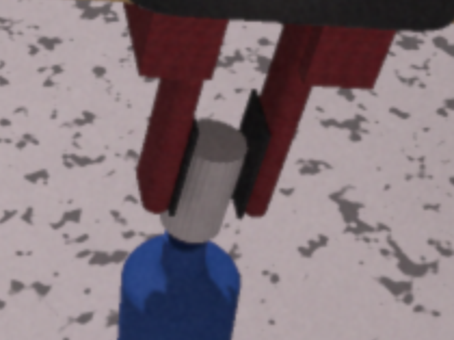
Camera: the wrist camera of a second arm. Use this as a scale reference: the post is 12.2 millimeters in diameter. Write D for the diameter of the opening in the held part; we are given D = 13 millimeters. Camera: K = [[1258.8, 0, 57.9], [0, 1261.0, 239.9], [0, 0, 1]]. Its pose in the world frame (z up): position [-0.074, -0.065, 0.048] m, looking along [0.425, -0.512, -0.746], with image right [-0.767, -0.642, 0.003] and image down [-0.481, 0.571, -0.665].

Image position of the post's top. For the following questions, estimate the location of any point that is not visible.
(185, 236)
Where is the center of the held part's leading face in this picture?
(190, 220)
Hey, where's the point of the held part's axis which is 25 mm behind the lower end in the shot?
(211, 150)
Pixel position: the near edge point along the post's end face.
(183, 252)
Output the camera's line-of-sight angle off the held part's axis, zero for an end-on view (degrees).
47°
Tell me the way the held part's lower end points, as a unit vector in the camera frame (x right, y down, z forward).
[-0.14, 0.69, 0.71]
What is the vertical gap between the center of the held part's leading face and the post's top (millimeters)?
10.2 mm
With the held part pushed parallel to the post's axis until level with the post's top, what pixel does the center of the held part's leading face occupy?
(187, 245)
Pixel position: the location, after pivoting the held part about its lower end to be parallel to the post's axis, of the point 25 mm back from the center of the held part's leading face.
(198, 152)
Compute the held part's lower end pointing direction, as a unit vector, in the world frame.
[0.08, 0.13, -0.99]
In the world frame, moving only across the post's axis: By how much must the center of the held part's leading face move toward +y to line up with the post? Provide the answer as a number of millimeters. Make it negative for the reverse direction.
-2.6
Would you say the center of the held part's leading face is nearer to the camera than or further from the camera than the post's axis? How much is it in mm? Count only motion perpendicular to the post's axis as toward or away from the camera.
nearer, 3.4 mm
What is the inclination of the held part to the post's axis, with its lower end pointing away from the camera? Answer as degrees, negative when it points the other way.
-4
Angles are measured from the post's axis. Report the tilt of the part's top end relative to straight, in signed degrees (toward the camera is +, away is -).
-4°
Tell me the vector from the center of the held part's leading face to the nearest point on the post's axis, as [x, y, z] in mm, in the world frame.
[2.3, -2.6, 0.0]
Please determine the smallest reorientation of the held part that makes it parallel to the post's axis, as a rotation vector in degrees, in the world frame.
[-7, 5, 0]
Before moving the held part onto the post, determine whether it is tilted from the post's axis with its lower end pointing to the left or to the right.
left
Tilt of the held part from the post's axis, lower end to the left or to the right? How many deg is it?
left, 8°
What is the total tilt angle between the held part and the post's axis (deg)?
9°
